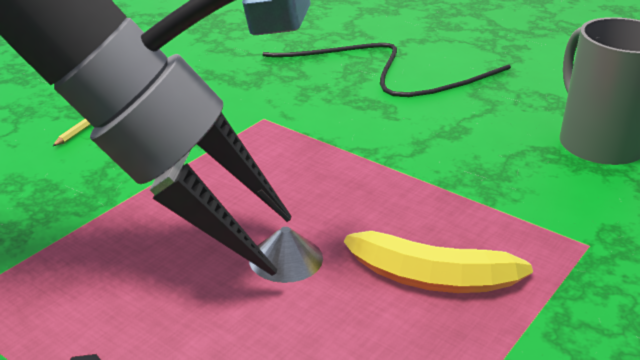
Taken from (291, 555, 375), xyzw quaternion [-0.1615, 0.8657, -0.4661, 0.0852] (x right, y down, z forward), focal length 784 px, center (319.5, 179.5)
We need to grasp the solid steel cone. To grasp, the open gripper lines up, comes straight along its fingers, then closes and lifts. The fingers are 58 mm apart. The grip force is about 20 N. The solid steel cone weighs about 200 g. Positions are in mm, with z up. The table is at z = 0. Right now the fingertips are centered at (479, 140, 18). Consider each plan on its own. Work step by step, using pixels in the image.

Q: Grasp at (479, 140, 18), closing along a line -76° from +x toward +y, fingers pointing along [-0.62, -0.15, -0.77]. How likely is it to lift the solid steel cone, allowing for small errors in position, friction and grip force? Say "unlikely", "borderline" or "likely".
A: Open fingertips: (275, 270) and (288, 221)
Their height above the table: 18 mm
Way in: clear.
The fingers overlap it by 8 mm from their tips.
They meet a corner or a slope.
That's too steep for friction to hold.
Answer: unlikely

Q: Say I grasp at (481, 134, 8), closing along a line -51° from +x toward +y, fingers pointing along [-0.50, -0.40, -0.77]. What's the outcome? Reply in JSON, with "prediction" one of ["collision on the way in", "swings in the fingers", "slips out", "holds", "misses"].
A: Open fingertips: (272, 227) and (293, 273)
Their height above the table: 8 mm
Way in: clear.
The fingers overlap it by 14 mm from their tips.
They meet a corner or a slope.
That's too steep for friction to hold.
Answer: {"prediction": "slips out"}

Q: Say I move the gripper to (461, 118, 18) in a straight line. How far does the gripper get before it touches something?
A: Path of the gripper's tip: (282, 244) to (316, 233)
Height above the table: 18 mm to 18 mm
Nothing is in the way.
Answer: All the way
